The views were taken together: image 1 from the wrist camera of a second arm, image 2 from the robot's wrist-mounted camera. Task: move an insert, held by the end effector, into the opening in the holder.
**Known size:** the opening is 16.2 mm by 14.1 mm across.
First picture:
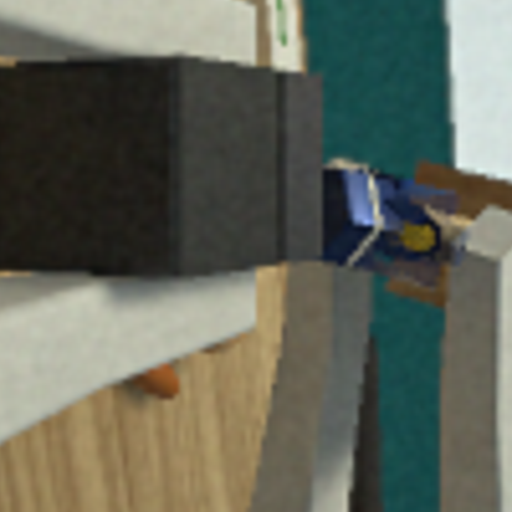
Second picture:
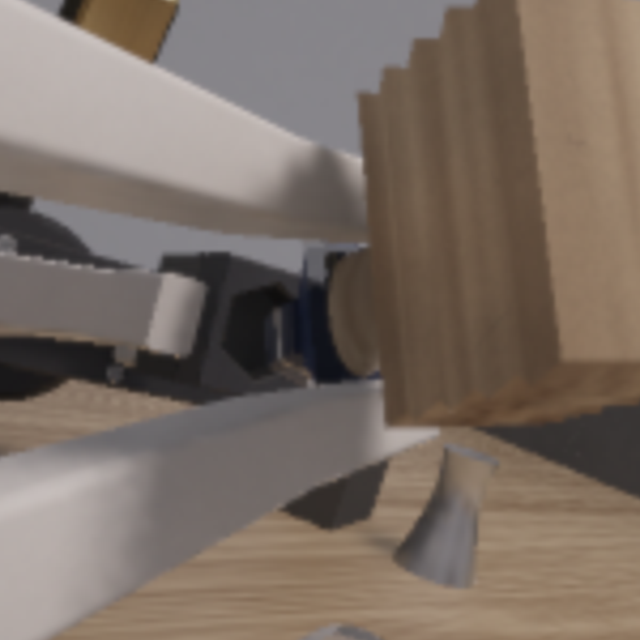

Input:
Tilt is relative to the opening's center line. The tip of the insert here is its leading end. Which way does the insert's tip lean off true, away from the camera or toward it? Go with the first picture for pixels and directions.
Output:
Away
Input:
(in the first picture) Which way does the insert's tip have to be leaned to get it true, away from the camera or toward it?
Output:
Toward
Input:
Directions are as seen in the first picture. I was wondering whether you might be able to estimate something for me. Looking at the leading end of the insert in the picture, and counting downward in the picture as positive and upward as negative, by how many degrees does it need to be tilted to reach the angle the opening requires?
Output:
+10°
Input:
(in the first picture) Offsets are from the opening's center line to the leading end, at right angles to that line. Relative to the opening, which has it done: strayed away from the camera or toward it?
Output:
away
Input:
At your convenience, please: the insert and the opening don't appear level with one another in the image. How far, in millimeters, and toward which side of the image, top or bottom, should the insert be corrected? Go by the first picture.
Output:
Toward the top, 5.3 mm
